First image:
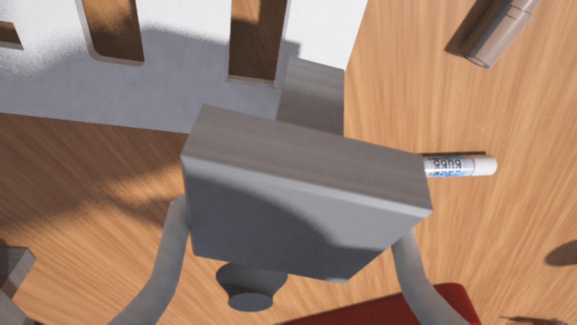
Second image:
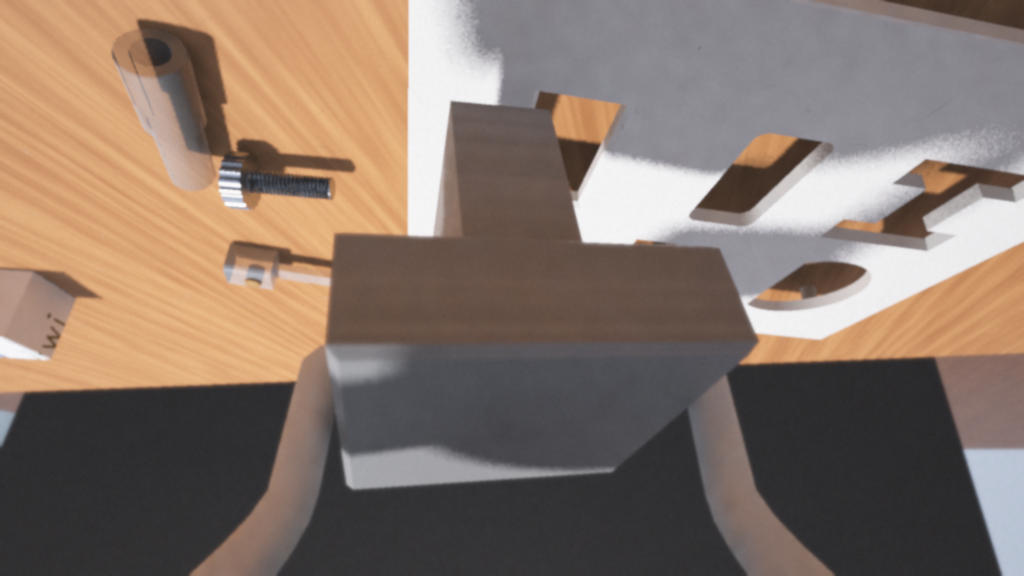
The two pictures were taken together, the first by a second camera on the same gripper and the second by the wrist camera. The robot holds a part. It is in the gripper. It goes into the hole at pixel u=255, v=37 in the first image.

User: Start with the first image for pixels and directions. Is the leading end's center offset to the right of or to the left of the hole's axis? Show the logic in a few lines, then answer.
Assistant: Leading end at (304, 102), hole at (255, 37)
Gap along the axis ≈ 15.1 mm
Pushed straight in, it lands at (300, 78)
Its miss has a component of 43.4 px to the right
Scale that way ≈ 3.14 px/mm
Offset = 43.4 / 3.14 = 13.8 mm
Final answer: Right

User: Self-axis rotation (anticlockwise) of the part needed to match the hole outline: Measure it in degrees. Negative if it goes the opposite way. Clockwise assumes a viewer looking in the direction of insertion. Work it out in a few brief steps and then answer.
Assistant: Across its leading end, its midline runs from (284, 97) to (323, 106)
Matched to the hole, that would run from (283, 97) to (323, 106)
So it's rolled about 2° clockwise
Final answer: 2

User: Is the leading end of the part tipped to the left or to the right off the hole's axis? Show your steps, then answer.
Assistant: Leading end at (304, 102)
30 mm back along its center line: (292, 185)
If it were straight, that would be at (314, 173)
The difference has a component of 20.6 px to the left
At about 4.33 px/mm, that's 20.6 / 4.33 = 4.8 mm
Its rear end leans asin(4.8 / 30) = 9° that way, so its leading end points to the right
Final answer: Right

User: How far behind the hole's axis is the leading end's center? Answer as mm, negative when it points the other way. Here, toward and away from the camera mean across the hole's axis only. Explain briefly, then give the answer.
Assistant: The first image: leading end at (304, 102), hole at (255, 37)
The second image: leading end at (484, 175), hole at (561, 157)
Let g be the gap along the axis, d the offset away from the first image's camera, and s the offset to the right in the first image
s ≈ 13.8 mm
In the first image it looks 15.4 mm out along the axis: 0.35 g + 0.92 d - 0.18 s = 15.4
In the second image it looks 2.5 mm out along the axis: 0.78 g - 0.63 d - 0.04 s = 2.5
Solving: g = 15.0 mm, d = 13.7 mm
Final answer: 13.7

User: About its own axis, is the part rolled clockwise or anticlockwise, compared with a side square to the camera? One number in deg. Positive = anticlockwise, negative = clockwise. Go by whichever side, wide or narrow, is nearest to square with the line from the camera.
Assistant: -8

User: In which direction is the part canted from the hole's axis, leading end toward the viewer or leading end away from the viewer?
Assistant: Toward

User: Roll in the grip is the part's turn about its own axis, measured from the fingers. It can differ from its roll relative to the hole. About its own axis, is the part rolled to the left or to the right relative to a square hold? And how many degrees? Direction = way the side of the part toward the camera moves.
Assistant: Right, 12°
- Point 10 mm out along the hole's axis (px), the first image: (254, 50)
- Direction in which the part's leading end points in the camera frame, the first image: [0.12, -0.78, 0.62]
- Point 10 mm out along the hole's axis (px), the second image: (561, 199)
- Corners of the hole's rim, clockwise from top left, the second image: (539, 95), (627, 109), (578, 205), (509, 196)
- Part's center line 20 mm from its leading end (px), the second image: (496, 272)
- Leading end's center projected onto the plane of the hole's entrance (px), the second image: (489, 106)
